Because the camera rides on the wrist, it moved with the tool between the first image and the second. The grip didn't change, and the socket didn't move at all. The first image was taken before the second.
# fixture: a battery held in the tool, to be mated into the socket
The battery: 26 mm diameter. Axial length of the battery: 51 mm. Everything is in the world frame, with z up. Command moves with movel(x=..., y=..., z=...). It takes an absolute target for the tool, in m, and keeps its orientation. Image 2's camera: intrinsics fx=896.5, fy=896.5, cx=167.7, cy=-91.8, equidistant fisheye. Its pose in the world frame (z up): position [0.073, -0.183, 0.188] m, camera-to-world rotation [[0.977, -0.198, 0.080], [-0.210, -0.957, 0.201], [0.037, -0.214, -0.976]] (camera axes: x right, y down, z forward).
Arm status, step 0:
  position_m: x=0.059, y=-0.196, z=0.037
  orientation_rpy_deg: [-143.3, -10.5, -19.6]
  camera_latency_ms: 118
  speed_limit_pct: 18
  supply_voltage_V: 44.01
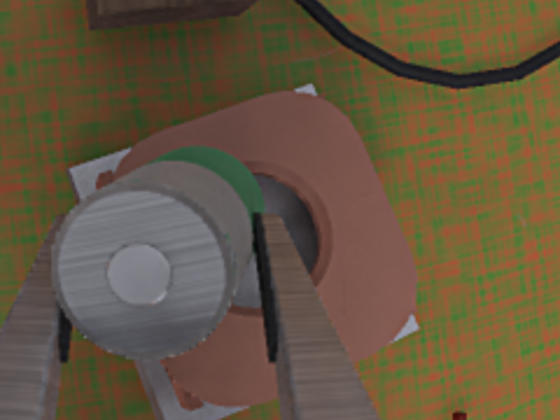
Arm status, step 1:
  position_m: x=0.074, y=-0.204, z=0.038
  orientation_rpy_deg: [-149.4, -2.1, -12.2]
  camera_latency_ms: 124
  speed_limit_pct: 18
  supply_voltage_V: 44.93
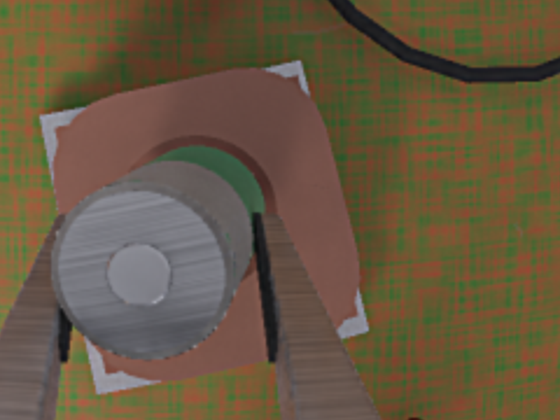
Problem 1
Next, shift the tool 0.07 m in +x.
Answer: movel(x=0.144, y=-0.204, z=0.038)
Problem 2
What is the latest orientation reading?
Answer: [-149.4, -2.1, -12.2]
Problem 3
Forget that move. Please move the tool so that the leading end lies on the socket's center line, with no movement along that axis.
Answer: movel(x=0.074, y=-0.204, z=0.038)
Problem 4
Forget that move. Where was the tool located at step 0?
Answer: x=0.059, y=-0.196, z=0.037
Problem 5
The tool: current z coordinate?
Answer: 0.038 m
